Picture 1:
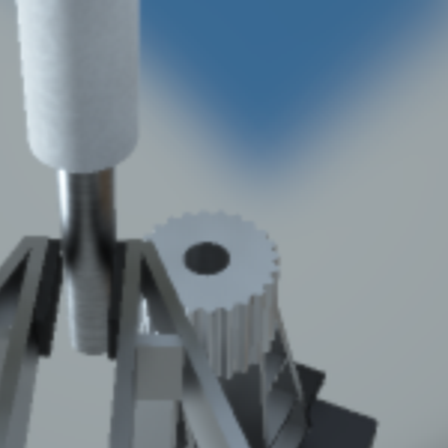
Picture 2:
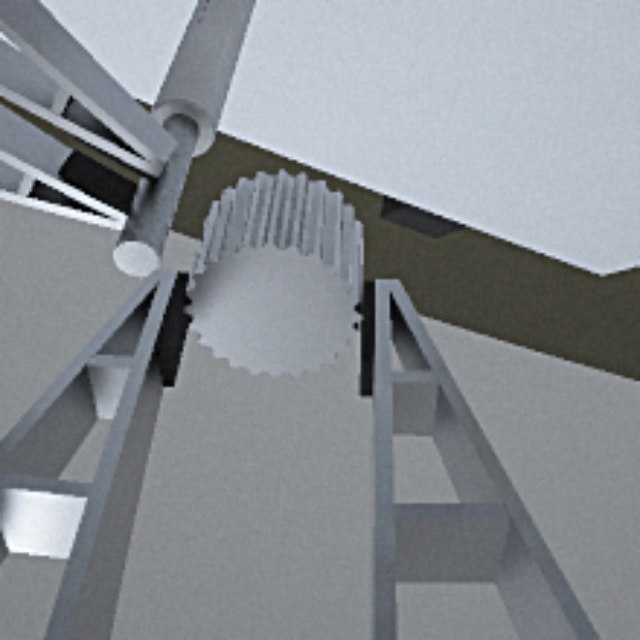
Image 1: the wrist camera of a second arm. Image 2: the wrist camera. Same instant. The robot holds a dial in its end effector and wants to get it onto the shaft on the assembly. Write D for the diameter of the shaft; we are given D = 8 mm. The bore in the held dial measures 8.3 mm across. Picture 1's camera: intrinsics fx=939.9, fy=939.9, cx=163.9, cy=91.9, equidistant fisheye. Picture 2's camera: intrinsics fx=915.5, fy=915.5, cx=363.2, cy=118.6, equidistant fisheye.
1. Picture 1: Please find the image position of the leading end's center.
(206, 258)
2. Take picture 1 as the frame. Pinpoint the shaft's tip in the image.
(94, 336)
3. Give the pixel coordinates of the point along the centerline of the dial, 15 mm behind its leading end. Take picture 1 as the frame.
(207, 315)
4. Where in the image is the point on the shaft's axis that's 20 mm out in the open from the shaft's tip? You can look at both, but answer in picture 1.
(98, 406)
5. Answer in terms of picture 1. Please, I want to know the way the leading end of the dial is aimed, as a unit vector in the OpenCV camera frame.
[-0.04, -0.82, -0.57]
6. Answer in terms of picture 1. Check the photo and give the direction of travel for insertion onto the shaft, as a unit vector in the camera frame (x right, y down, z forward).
[0.02, -0.81, -0.59]
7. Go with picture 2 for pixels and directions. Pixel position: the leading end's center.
(283, 238)
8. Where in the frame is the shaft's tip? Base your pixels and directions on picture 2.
(136, 259)
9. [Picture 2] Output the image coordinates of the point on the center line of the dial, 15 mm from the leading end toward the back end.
(274, 297)
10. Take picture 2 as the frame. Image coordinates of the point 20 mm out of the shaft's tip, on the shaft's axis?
(108, 344)
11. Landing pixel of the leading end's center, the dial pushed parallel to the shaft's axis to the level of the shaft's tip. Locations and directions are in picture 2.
(284, 234)
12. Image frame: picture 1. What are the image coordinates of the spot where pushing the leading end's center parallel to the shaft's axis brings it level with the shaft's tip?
(207, 254)
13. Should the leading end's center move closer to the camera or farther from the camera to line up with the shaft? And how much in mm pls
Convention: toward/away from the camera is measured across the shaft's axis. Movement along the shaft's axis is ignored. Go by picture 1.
closer, 18.6 mm
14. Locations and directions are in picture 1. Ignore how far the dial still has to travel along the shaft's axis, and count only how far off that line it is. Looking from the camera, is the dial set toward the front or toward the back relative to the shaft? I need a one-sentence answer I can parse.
It is set toward the back.
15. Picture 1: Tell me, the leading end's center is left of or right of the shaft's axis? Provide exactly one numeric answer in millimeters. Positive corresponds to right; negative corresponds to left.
18.6
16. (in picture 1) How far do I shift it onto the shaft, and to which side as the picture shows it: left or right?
18.6 mm to the left
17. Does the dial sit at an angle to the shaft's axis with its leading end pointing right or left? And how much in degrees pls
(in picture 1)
left, 3 degrees
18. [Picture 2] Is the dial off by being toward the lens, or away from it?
Toward the lens, 13.4 mm.
